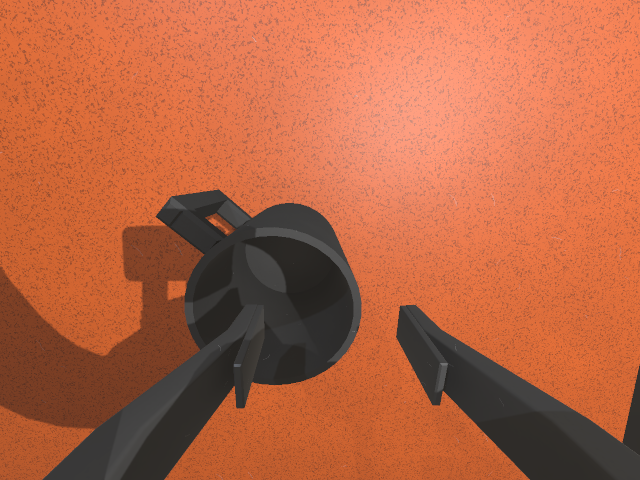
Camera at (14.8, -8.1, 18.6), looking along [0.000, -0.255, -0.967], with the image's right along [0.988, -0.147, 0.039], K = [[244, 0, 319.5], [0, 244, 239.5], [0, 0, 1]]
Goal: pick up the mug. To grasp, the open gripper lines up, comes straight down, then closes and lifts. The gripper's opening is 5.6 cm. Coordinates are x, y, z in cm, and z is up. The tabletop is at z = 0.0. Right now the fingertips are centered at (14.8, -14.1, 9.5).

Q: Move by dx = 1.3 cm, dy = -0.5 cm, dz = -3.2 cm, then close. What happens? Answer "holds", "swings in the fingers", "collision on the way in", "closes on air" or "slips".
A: holds

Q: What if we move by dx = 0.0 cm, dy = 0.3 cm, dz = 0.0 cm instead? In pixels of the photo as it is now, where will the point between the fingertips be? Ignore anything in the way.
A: (330, 315)

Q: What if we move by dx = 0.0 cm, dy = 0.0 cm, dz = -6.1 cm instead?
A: (323, 268)

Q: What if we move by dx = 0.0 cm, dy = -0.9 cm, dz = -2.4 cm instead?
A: (330, 310)

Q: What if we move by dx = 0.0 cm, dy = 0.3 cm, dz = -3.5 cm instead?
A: (325, 280)

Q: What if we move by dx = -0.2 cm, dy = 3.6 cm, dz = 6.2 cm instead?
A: (319, 358)

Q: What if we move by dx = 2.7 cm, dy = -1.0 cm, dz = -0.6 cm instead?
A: (391, 323)

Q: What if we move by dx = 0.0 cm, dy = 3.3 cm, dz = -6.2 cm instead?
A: (316, 218)
